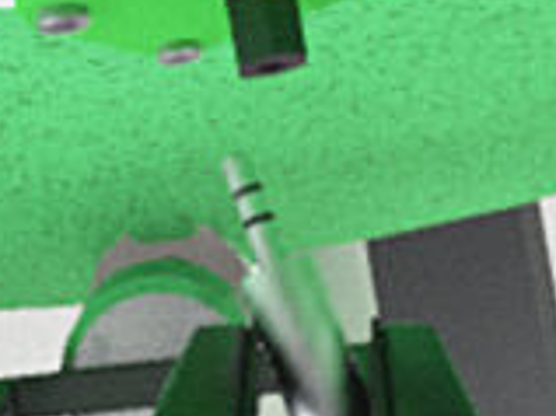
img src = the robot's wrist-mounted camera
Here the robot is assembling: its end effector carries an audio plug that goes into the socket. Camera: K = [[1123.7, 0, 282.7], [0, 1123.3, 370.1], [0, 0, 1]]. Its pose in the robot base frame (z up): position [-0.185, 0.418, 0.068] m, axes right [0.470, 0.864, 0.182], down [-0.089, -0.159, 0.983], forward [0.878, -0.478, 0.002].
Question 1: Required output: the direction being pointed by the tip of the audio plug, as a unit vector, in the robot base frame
[0.02, -0.21, -0.98]
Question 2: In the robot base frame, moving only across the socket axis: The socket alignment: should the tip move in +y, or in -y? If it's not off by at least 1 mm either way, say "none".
+y
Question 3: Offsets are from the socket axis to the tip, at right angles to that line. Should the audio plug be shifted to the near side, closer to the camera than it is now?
No
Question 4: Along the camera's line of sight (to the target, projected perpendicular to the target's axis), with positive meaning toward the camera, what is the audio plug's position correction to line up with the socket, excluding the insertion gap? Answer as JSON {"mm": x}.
{"mm": -7.2}
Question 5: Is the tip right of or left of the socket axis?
Left
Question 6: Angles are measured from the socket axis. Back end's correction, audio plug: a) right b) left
b
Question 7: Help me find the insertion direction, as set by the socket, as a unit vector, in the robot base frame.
[0.00, 0.00, -1.00]
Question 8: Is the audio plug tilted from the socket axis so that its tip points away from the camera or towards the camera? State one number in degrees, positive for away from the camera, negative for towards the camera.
7
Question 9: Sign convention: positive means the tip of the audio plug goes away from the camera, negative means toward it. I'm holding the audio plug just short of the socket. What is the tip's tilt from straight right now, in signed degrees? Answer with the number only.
7
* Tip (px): (234, 155)
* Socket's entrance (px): (272, 66)
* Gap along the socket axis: 10.8 mm
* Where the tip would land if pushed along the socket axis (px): (216, 60)
